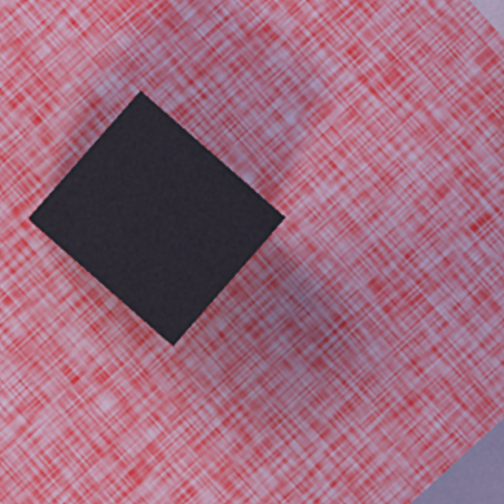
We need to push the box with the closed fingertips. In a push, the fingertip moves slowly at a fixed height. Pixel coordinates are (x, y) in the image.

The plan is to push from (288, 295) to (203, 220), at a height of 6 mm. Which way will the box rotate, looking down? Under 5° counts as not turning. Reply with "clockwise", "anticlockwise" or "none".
anticlockwise
